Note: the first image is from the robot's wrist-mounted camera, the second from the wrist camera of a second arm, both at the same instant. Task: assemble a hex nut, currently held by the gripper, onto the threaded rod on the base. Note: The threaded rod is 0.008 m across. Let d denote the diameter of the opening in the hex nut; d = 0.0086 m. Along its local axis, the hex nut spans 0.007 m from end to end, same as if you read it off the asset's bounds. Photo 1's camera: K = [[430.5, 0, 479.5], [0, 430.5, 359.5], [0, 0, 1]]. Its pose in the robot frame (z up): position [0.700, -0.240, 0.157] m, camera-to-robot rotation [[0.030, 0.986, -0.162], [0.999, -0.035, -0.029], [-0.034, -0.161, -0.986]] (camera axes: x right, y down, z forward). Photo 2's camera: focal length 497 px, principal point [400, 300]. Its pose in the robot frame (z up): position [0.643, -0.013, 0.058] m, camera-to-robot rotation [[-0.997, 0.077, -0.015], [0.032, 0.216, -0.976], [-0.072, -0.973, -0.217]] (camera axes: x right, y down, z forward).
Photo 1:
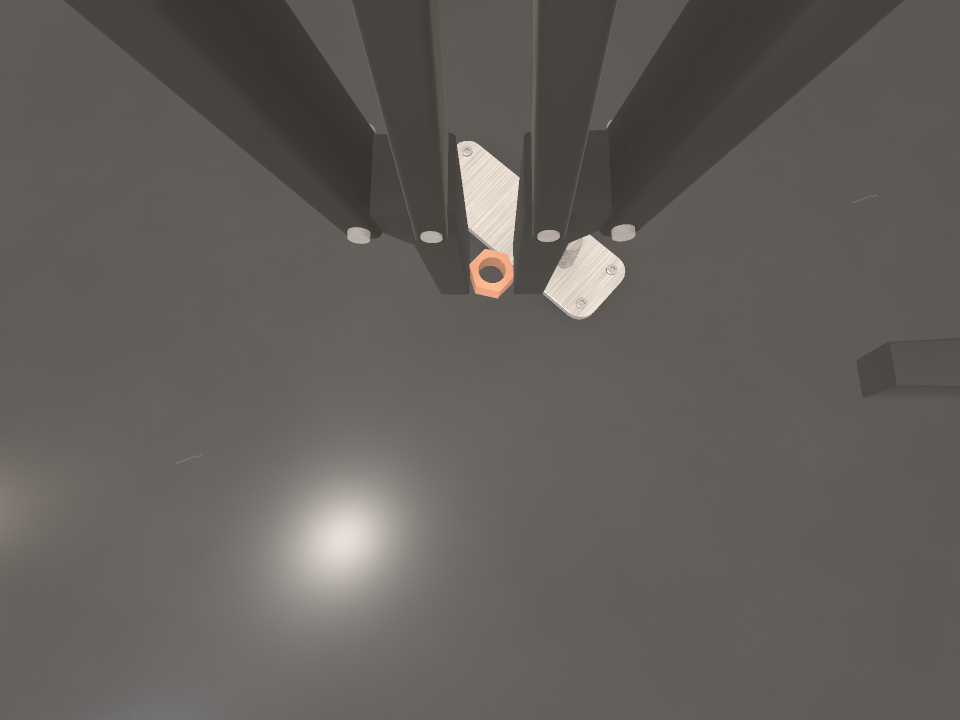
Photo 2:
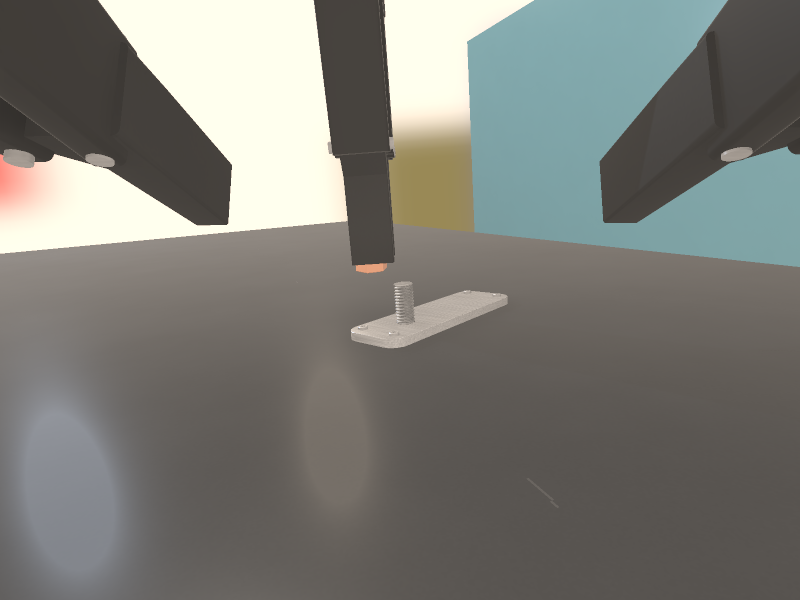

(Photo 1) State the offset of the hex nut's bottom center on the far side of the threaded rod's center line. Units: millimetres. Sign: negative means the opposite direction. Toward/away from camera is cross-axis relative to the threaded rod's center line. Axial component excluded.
-19.6
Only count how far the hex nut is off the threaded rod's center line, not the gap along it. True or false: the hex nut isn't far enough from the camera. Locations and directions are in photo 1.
True
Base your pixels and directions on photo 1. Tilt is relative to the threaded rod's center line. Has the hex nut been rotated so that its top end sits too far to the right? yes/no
yes
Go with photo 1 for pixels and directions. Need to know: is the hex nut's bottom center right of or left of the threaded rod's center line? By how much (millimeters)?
23.6 mm left
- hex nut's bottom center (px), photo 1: [490, 278]
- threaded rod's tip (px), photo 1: [571, 239]
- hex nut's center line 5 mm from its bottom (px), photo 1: [491, 272]
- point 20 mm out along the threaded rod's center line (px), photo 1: [583, 209]
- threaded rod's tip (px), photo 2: [402, 283]
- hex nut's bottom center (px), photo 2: [371, 269]
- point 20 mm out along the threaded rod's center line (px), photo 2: [399, 234]
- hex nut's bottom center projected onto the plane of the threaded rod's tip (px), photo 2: [372, 274]
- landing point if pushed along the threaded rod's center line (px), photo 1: [490, 280]
